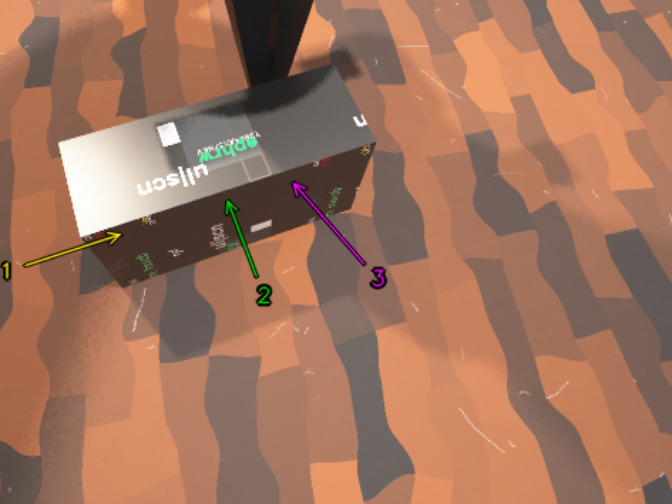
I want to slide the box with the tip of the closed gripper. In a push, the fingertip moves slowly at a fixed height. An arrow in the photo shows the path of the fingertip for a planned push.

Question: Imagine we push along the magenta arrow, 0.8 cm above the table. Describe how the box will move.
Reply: It slides, and turns counterclockwise by about 20° (seen from above).
